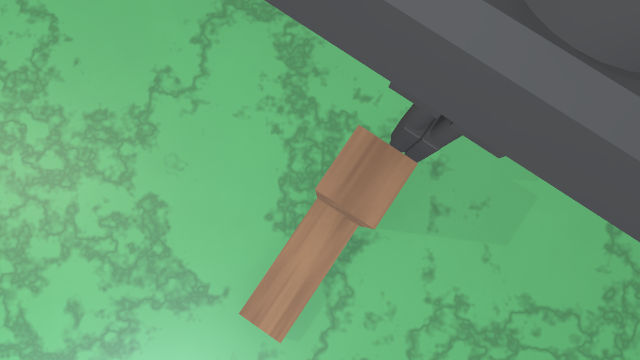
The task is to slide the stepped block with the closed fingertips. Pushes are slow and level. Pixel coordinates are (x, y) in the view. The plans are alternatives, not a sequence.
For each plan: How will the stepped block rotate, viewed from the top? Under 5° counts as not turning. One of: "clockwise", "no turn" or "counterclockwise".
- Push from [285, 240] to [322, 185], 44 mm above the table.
clockwise
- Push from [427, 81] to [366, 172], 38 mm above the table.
no turn
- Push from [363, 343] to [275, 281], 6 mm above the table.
clockwise
